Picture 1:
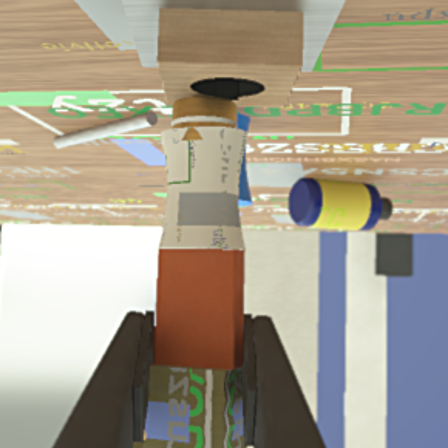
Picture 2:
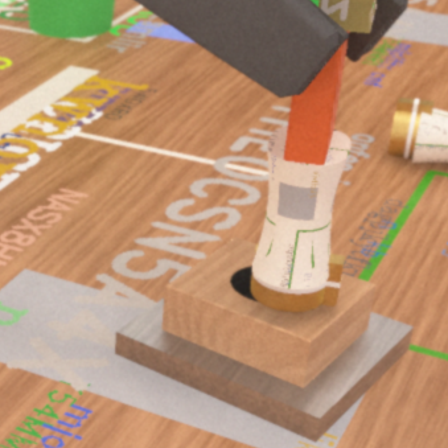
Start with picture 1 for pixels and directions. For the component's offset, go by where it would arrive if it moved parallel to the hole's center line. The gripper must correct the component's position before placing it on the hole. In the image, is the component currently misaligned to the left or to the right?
To the left
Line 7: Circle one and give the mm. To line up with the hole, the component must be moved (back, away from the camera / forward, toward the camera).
Forward, toward the camera, 6.8 mm
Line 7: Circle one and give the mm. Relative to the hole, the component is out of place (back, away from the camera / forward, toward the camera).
Back, away from the camera, 6.8 mm
